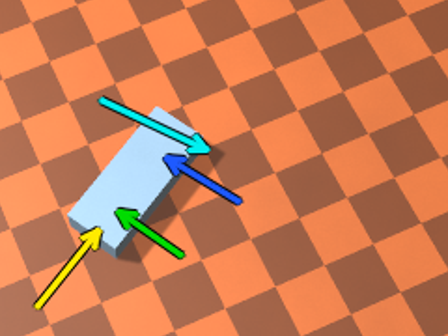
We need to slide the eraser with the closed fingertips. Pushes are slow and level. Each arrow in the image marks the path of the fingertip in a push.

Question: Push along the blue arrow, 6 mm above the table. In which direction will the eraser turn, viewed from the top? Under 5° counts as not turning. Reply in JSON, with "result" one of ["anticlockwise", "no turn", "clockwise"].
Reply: {"result": "anticlockwise"}
